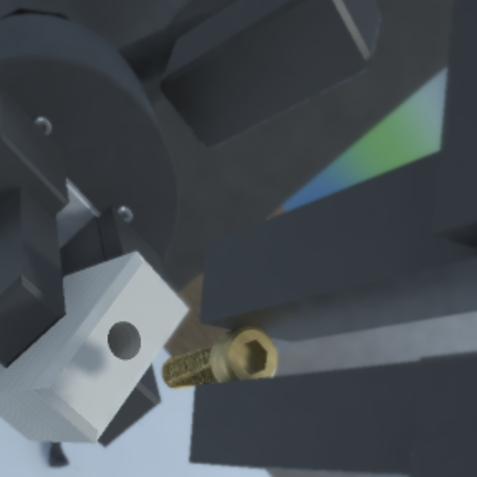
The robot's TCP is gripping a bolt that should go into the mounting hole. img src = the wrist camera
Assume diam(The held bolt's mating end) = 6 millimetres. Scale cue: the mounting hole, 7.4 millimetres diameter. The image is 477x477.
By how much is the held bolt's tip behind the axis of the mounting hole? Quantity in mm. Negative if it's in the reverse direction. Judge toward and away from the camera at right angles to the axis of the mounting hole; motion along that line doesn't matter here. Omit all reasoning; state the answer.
0.7
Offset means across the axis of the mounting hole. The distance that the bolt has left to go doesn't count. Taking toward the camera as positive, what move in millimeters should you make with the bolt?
0.7 mm
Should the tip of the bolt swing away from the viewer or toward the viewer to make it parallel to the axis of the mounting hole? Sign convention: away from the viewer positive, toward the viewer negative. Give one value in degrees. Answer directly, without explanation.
-8
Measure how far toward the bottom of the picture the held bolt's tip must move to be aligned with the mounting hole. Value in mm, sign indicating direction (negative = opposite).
-7.1
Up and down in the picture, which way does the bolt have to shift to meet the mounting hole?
Up
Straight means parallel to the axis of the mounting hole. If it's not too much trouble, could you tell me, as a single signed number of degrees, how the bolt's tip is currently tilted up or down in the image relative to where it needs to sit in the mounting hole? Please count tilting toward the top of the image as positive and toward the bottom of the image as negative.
-3°
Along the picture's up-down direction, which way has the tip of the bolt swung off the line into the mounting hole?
Downward
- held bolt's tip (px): (175, 372)
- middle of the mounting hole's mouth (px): (124, 340)
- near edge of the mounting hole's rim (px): (107, 342)
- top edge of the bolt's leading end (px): (173, 356)
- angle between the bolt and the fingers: 5°
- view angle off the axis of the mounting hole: 30°
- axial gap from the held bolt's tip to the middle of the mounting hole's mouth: 15.3 mm
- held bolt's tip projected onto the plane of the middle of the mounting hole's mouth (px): (133, 377)
